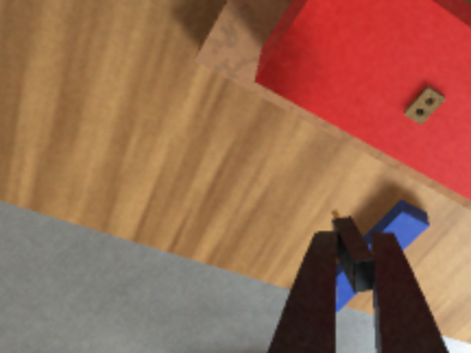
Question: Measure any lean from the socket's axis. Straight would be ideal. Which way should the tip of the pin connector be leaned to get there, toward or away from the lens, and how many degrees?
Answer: Toward the lens, 15°
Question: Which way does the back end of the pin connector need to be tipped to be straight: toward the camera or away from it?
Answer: The back end needs to be tipped away from the camera.
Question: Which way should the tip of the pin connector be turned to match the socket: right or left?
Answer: Right
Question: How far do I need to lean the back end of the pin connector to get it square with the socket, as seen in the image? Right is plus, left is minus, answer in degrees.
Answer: -16°
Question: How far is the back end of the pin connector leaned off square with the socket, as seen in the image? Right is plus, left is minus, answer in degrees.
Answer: 16°
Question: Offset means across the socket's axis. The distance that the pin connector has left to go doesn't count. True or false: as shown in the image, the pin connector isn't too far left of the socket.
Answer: False
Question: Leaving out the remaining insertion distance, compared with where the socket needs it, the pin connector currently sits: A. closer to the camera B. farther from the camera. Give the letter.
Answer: B
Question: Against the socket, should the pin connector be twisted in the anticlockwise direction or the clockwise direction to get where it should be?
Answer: clockwise
